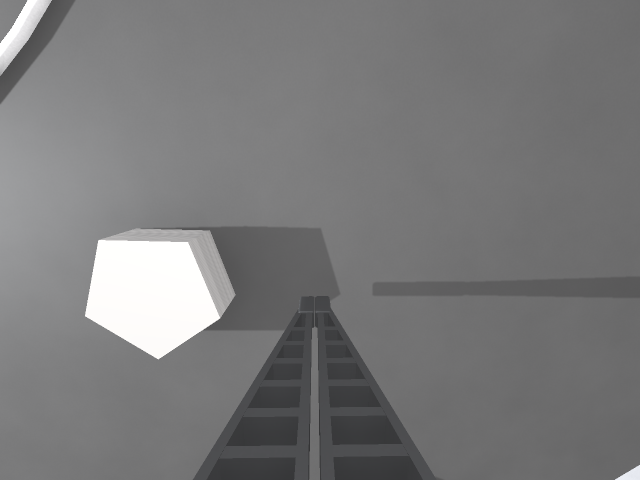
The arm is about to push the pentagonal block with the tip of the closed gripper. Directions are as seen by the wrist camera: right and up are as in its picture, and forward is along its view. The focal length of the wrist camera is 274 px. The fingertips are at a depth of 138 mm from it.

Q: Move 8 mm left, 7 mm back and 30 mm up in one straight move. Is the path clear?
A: Yes

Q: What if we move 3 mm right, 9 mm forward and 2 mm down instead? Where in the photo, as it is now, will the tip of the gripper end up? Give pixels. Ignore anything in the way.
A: [320, 303]
